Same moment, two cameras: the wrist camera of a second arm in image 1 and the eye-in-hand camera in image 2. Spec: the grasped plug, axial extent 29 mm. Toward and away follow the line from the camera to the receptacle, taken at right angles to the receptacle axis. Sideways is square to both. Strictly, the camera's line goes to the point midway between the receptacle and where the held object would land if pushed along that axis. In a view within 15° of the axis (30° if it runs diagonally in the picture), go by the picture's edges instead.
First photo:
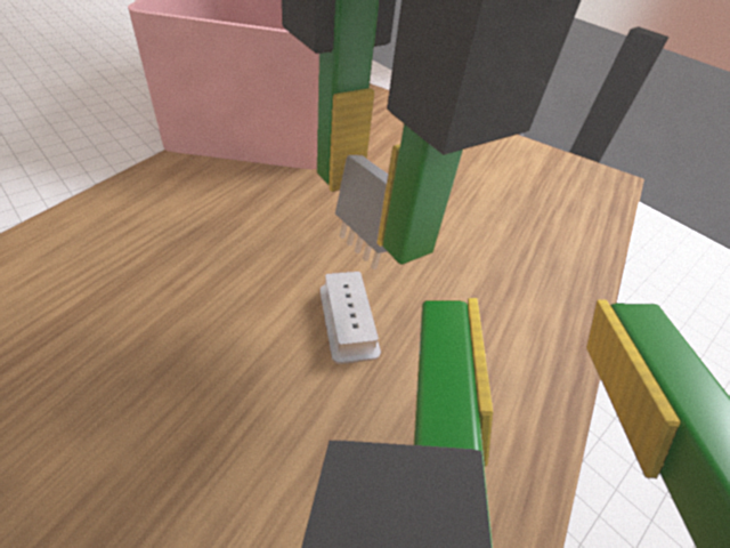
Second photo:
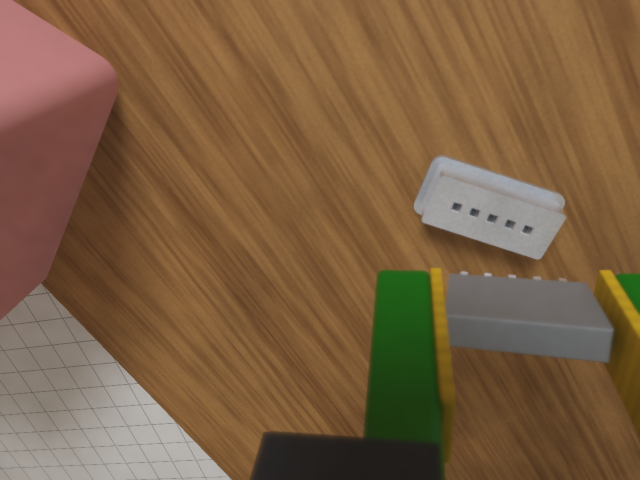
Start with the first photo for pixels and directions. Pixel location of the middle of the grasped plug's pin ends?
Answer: [357, 252]
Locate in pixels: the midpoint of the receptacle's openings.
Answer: [350, 305]
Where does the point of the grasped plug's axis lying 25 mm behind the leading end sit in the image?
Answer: [374, 184]
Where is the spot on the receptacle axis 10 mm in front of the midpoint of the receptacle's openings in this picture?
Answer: [352, 288]
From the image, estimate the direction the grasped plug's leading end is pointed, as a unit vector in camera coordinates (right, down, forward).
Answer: [-0.23, 0.82, 0.53]
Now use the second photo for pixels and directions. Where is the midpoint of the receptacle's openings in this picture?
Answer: [492, 219]
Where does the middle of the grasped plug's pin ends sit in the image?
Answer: [511, 278]
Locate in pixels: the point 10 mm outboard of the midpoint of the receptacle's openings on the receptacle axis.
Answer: [498, 237]
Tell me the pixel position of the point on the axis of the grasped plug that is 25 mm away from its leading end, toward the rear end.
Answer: [521, 327]
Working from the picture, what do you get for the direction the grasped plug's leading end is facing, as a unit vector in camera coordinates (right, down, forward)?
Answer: [0.28, -0.28, 0.92]
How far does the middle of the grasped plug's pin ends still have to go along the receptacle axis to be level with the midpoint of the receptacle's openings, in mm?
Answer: 28.7 mm
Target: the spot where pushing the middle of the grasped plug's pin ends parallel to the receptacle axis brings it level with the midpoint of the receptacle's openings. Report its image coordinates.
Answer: [492, 218]
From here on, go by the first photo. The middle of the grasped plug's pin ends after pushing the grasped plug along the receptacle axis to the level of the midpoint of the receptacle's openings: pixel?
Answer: [350, 305]
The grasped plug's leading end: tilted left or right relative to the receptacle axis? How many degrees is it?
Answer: left, 6 deg
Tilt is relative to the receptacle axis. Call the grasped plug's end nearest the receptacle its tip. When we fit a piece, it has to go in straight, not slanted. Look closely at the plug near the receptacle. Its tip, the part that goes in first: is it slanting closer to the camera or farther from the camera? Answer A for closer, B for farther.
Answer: A
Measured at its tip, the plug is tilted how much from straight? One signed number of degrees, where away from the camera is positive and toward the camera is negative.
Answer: -14°
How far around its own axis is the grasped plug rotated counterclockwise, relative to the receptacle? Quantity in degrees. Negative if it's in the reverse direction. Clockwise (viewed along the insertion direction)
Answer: 20
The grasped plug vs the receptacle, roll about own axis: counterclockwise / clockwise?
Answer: counterclockwise
